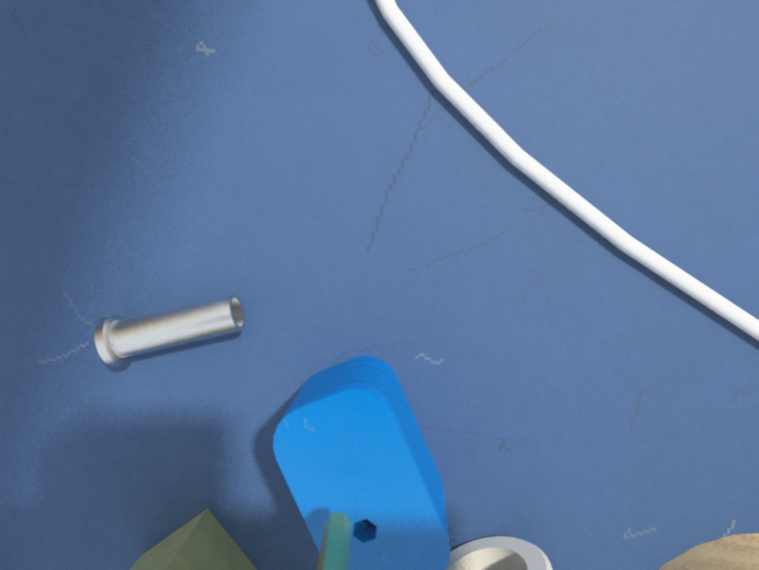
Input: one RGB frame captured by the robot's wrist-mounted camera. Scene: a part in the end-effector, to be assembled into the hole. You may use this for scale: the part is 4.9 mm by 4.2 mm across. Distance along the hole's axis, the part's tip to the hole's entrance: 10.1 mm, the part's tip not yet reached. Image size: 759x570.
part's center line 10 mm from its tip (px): (334, 551)
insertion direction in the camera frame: [0.06, -0.13, 0.99]
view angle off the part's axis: 25°
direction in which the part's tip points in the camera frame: [-0.02, -0.02, 1.00]
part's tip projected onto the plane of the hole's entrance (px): (344, 494)
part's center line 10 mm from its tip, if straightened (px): (329, 557)
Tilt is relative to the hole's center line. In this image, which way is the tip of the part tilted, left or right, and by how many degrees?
Left, 4 degrees
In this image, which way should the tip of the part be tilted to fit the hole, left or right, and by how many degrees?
Right, 4 degrees
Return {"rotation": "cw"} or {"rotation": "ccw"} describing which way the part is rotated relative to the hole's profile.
{"rotation": "cw"}
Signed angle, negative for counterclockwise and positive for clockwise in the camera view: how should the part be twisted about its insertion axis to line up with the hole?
-24°
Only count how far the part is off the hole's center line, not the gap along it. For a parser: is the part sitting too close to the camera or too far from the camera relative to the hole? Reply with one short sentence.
It is too close to the camera.
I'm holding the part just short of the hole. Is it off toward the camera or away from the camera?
It's off toward the camera.
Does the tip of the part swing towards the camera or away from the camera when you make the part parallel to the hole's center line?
towards
